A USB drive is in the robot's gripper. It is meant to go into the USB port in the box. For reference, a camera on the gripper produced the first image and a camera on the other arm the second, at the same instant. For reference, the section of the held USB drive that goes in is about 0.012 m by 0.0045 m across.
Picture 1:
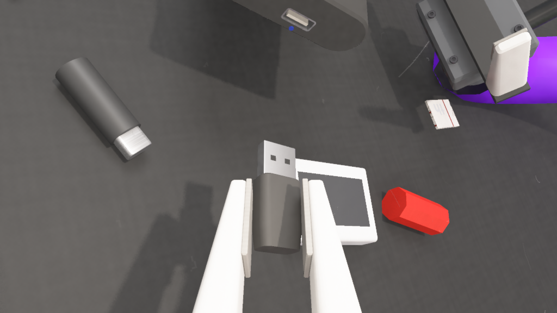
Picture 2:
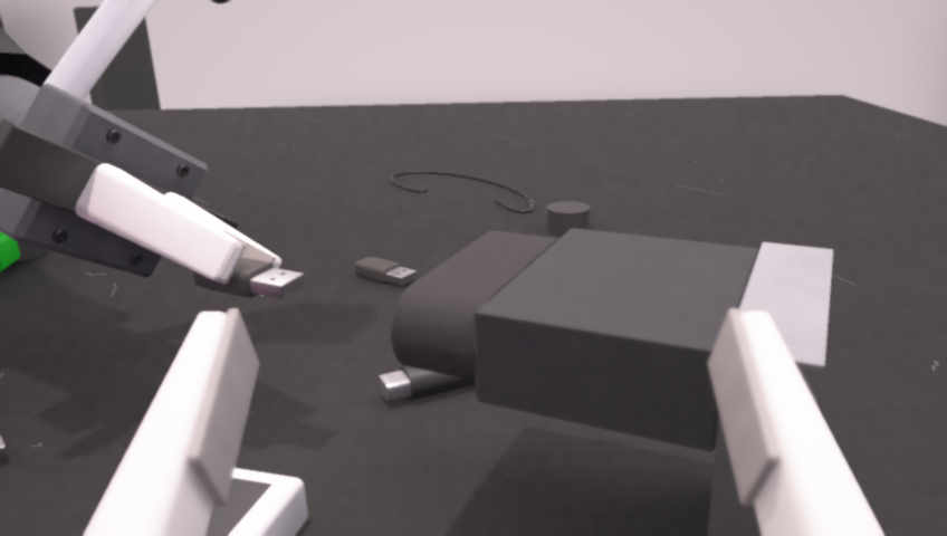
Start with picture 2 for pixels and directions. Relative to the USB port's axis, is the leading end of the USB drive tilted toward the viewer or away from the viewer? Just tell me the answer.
Away

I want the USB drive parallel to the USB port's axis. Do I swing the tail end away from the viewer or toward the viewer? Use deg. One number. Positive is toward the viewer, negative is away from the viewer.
-3.3

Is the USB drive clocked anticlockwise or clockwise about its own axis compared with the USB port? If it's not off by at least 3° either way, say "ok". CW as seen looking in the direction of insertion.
ok

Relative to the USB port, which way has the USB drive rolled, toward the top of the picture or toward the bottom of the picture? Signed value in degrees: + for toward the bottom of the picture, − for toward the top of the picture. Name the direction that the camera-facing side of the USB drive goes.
-0.8

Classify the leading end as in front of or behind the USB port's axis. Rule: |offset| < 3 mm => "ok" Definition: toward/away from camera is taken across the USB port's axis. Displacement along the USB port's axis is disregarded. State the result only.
Behind

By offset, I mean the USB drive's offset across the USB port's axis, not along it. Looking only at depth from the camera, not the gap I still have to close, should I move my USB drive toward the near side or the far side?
Toward the near side.

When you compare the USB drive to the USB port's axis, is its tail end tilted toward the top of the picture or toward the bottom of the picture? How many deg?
0.7° up

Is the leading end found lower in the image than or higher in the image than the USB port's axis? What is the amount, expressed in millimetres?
0.7 mm lower

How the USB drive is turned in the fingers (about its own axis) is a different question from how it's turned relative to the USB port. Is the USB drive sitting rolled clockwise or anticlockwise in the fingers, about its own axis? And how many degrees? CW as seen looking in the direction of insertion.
31.3° clockwise
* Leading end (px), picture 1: (276, 146)
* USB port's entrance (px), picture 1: (298, 20)
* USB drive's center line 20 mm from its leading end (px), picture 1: (276, 204)
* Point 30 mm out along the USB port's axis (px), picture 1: (296, 81)
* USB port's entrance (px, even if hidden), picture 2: (444, 308)
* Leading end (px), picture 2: (293, 285)
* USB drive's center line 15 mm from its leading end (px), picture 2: (254, 278)
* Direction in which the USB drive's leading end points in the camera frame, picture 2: [0.93, 0.14, -0.35]
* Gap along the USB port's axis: 56.6 mm
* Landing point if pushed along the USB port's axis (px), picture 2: (452, 312)
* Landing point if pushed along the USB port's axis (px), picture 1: (284, 19)
